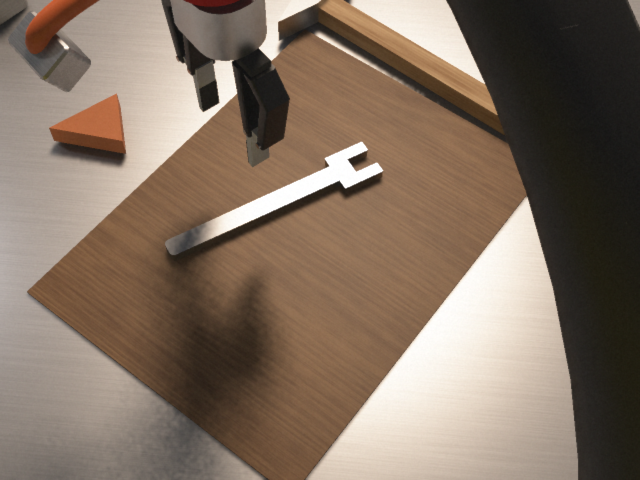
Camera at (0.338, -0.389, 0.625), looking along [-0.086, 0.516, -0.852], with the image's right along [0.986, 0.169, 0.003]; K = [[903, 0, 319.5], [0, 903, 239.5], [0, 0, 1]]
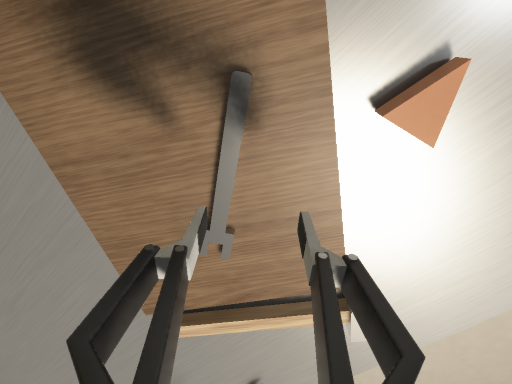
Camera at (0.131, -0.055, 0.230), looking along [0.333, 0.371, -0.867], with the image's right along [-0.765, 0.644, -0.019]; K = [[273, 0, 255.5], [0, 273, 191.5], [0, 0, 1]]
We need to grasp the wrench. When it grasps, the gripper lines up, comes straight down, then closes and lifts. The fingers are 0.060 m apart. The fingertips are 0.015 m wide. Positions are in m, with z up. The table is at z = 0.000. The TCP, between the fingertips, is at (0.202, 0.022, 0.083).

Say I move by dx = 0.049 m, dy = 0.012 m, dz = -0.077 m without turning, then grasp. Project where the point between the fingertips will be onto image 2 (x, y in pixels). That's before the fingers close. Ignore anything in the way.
(224, 206)

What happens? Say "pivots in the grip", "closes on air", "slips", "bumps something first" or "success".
success
